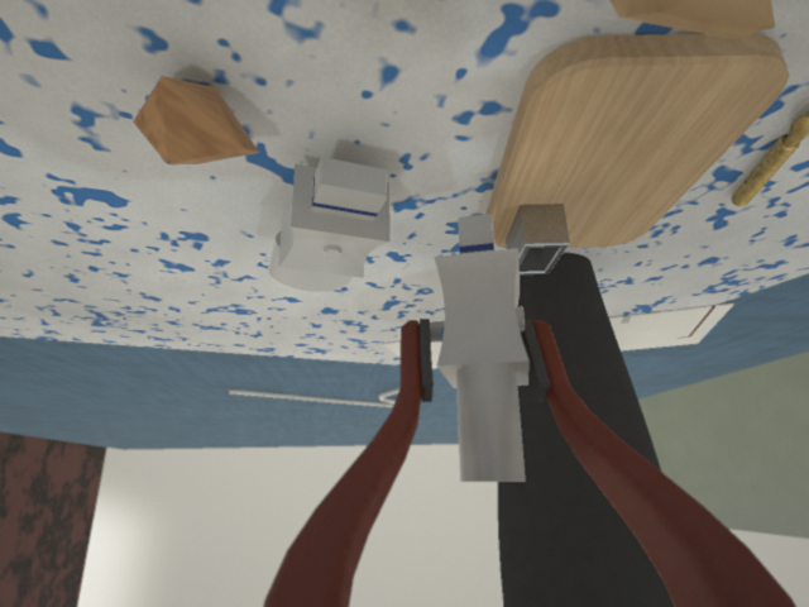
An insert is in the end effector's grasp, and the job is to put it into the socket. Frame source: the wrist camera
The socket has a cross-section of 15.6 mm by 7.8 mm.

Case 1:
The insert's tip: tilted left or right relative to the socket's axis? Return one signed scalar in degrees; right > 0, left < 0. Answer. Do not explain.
1.3
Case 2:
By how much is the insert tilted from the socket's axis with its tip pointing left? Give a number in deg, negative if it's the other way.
-1.3
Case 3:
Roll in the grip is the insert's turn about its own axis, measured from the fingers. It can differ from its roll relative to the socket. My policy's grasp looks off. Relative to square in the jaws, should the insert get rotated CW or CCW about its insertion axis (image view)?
CW
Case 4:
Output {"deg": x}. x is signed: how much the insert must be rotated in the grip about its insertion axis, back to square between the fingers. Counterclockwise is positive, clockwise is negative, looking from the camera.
{"deg": -13.4}
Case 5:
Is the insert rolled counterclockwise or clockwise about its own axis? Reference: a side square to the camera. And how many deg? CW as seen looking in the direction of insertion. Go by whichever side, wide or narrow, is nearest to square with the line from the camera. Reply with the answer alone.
counterclockwise, 3.5 deg
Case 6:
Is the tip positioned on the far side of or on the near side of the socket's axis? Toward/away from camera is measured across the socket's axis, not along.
near side
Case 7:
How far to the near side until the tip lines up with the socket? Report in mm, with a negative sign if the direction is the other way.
-26.8
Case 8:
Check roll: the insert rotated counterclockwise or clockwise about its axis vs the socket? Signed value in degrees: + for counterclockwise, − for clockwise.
13.4
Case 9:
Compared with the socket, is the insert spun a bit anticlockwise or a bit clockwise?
anticlockwise
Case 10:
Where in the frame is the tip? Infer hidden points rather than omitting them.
[477, 231]
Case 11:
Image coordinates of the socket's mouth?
[537, 261]
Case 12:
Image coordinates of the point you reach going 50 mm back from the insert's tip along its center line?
[491, 463]
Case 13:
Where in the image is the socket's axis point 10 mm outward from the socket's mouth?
[542, 295]
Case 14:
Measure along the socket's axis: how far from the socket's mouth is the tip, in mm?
2.7 mm
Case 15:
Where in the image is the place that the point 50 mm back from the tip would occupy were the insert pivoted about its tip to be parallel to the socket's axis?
[497, 463]
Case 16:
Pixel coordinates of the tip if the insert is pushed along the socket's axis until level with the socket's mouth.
[476, 220]
